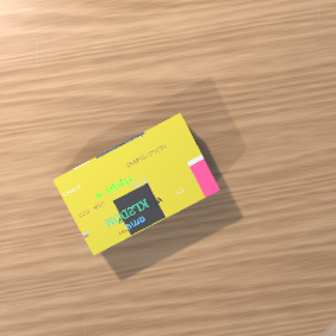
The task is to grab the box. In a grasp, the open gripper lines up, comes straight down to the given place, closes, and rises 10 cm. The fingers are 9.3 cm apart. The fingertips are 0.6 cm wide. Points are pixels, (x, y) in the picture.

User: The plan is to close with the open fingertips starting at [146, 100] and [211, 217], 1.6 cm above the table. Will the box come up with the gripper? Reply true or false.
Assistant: true
